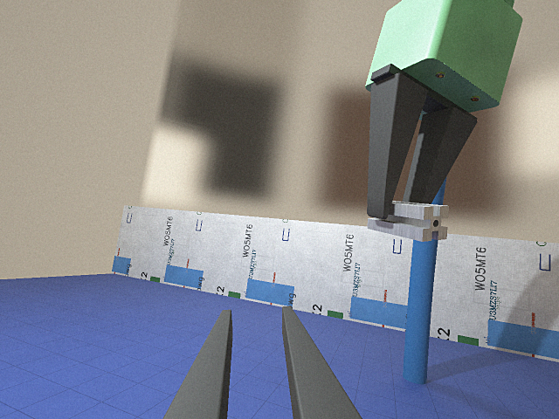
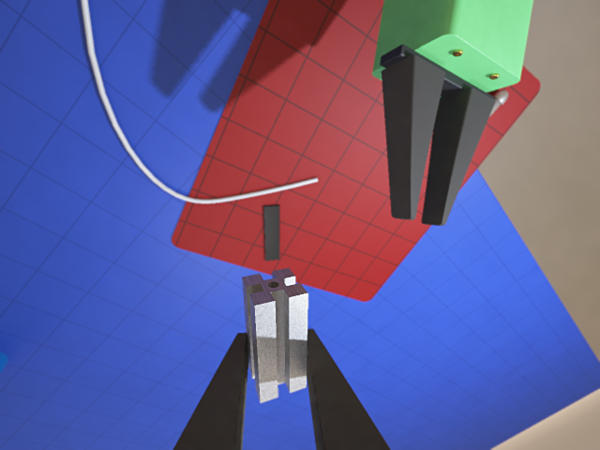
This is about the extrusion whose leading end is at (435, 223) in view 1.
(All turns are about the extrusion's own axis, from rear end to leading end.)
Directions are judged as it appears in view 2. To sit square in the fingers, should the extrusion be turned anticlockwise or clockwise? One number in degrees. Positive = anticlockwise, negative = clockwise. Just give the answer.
-17
